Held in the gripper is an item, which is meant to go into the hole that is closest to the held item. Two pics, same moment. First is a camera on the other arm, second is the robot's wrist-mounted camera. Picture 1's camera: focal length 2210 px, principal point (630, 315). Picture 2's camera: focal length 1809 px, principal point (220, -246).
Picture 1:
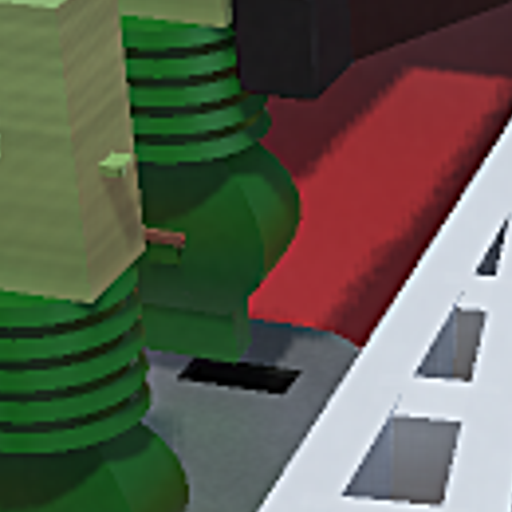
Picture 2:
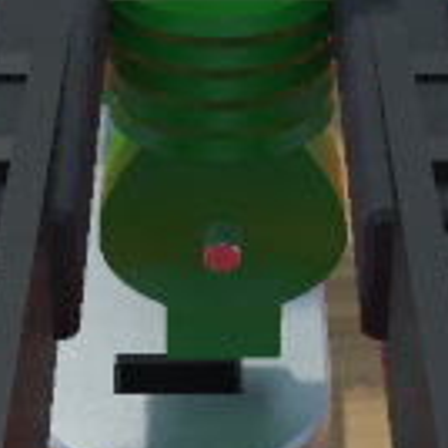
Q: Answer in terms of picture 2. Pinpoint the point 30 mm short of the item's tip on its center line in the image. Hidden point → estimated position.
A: (221, 26)

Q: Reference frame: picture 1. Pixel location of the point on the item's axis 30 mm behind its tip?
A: (163, 49)

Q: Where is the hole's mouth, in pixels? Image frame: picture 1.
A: (239, 374)

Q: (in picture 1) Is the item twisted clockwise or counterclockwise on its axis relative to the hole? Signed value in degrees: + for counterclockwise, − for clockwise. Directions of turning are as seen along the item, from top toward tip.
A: 0

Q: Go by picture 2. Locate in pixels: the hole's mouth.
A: (178, 373)

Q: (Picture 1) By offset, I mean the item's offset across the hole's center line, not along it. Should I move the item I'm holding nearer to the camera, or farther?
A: I should move it nearer.

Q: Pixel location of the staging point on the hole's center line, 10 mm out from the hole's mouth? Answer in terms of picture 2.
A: (177, 277)

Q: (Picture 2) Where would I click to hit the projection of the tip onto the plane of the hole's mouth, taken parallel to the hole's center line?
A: (223, 369)

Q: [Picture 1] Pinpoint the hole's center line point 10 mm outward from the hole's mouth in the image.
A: (231, 279)

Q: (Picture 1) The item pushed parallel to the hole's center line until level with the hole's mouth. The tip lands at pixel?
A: (200, 371)

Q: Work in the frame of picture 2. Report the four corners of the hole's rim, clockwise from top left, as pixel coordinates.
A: (121, 358), (236, 357), (236, 388), (119, 389)

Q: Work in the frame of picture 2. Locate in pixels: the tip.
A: (223, 346)

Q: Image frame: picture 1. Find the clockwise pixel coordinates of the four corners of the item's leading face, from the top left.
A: (161, 332), (249, 346), (236, 363), (146, 348)

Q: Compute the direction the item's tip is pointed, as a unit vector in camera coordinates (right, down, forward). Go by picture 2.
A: [0.01, 0.92, 0.39]

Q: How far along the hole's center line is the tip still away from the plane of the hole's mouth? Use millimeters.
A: 3 mm

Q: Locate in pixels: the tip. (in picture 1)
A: (198, 347)

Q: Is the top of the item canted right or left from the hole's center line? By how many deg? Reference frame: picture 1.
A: left, 1°

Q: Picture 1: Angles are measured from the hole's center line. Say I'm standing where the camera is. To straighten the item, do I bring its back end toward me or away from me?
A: Away

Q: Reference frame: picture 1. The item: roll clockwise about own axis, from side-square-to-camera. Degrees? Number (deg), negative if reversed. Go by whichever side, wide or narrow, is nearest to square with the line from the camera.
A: 28

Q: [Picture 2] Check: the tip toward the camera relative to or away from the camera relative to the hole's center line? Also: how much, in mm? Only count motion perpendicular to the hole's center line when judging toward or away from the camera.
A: 0 mm

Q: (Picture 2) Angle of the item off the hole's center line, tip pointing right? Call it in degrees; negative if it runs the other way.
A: 0
